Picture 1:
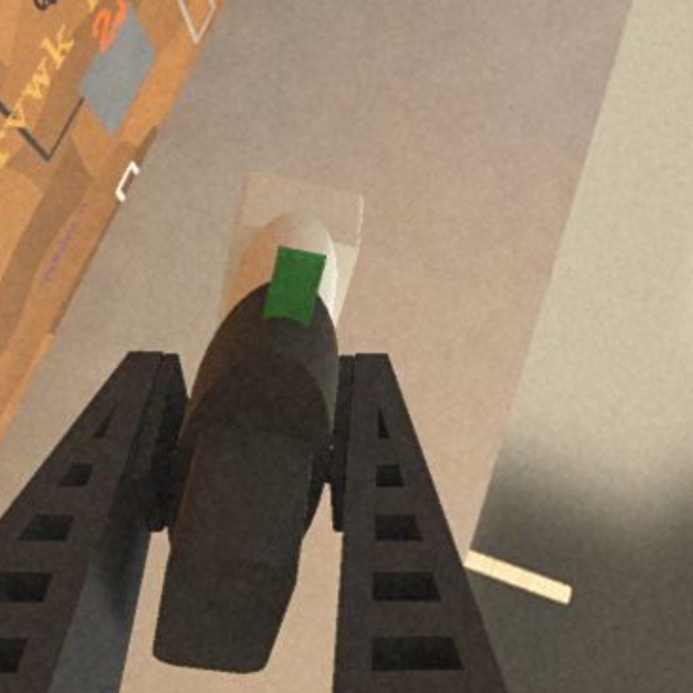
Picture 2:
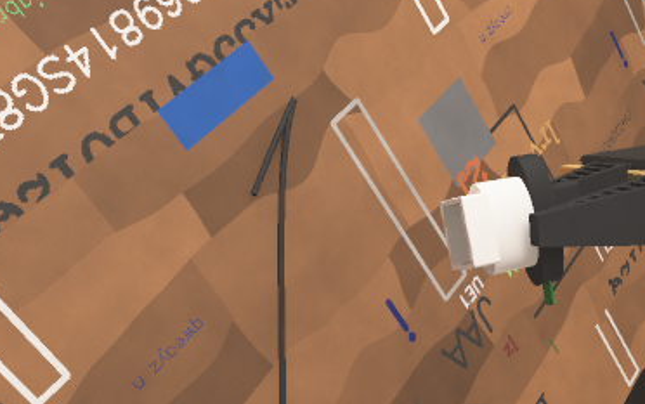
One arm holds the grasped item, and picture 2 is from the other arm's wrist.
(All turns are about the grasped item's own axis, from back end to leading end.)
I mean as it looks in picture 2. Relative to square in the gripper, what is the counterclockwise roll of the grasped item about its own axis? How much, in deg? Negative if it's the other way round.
+13
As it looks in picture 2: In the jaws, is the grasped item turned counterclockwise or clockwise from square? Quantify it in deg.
counterclockwise, 13 deg
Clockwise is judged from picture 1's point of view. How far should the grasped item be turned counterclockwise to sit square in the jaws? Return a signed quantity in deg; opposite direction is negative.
+13
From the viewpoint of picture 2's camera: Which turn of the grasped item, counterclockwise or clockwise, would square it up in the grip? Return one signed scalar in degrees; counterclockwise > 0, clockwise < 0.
-13
